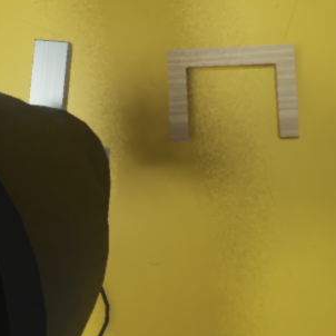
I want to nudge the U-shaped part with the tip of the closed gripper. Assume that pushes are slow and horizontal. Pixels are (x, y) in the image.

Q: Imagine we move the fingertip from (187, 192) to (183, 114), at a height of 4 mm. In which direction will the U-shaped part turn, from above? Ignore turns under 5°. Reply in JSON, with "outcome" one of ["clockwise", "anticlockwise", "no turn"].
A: {"outcome": "clockwise"}
